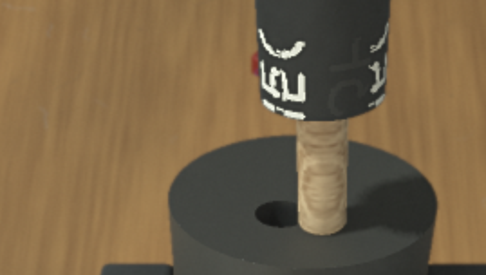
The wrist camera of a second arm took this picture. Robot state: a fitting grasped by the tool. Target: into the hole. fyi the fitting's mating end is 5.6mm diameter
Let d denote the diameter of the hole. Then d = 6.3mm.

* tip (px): [322, 222]
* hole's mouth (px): [280, 213]
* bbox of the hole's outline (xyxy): [254, 200, 307, 227]
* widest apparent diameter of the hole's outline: 52 px
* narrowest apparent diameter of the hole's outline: 27 px
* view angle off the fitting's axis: 57°
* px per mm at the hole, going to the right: 8.3
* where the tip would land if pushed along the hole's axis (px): [322, 224]

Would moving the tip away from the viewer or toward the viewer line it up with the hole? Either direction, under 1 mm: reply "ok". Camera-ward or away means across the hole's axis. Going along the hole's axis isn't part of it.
away

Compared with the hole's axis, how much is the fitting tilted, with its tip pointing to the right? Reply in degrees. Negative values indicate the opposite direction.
3

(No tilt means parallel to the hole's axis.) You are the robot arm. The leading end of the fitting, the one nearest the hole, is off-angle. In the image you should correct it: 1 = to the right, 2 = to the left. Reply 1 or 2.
2

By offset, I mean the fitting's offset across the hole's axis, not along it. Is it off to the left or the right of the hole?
right

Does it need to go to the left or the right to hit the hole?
left
